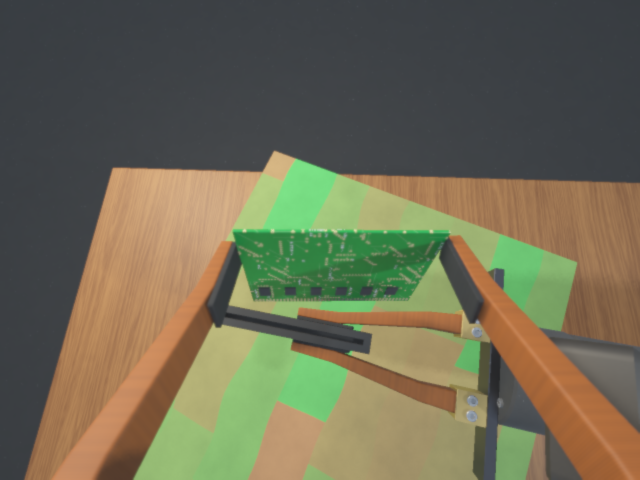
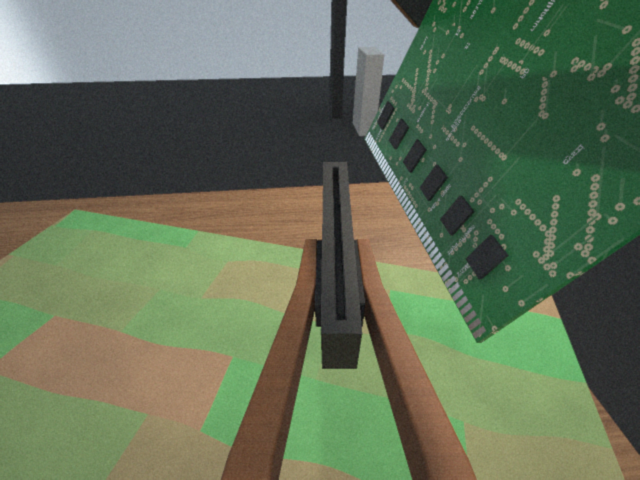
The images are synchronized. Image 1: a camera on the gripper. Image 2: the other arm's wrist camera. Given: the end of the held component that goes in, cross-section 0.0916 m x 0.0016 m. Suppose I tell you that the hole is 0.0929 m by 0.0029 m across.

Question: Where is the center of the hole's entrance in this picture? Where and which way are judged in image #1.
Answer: (293, 328)
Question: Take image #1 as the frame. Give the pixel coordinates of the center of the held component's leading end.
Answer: (331, 300)
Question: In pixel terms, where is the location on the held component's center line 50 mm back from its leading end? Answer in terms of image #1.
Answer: (339, 253)
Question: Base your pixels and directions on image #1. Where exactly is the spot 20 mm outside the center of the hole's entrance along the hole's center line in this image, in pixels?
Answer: (290, 329)
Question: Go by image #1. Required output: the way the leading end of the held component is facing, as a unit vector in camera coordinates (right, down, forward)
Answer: [-0.04, 0.59, 0.81]
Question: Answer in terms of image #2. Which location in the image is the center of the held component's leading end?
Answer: (405, 210)
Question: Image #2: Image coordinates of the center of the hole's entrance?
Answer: (337, 224)
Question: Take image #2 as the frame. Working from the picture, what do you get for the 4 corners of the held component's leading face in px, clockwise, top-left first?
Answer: (365, 141), (368, 142), (476, 334), (471, 334)
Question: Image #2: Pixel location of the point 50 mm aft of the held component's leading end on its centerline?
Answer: (523, 43)
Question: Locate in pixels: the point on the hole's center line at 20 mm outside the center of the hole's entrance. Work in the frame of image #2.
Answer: (338, 185)
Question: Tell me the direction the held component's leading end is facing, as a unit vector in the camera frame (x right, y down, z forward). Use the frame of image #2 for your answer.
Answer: [-0.35, 0.68, 0.64]
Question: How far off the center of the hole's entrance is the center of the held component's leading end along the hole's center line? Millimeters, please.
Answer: 24.5 mm
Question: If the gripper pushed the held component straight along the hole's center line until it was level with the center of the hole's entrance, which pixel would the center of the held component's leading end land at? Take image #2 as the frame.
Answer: (394, 260)
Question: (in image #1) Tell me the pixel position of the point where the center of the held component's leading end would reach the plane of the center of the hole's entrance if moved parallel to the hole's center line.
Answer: (330, 302)
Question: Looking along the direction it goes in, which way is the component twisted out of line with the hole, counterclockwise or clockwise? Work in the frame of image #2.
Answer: It's twisted 11.9° counterclockwise out of line.
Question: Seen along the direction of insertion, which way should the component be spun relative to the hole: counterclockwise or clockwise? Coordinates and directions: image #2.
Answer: It should be spun clockwise.
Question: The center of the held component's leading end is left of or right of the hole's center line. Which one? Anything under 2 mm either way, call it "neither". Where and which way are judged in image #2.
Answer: Right
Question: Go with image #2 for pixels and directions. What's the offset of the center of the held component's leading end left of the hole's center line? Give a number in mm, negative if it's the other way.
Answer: -24.2
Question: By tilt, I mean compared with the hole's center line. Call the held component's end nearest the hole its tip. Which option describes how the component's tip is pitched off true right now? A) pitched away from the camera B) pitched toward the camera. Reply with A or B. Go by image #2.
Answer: B
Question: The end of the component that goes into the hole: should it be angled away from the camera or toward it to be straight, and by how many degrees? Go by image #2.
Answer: Away from the camera, 5.0°
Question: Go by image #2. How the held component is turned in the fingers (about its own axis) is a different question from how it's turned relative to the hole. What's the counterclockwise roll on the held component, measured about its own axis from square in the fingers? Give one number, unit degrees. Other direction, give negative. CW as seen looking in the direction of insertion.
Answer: 1.5
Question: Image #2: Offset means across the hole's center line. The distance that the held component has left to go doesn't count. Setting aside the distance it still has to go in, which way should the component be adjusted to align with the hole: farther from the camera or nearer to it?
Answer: Farther
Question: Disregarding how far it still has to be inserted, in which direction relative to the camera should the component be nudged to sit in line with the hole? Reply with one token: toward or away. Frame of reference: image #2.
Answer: away
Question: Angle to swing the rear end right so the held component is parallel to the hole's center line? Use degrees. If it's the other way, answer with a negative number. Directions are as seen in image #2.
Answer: -21.0
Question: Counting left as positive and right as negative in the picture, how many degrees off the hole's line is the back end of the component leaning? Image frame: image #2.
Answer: -21.0°
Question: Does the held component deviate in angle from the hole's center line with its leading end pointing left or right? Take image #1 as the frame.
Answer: Left
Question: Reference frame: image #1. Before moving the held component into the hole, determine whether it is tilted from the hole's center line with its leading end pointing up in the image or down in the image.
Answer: Down
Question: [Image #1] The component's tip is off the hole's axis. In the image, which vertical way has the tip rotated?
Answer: Down
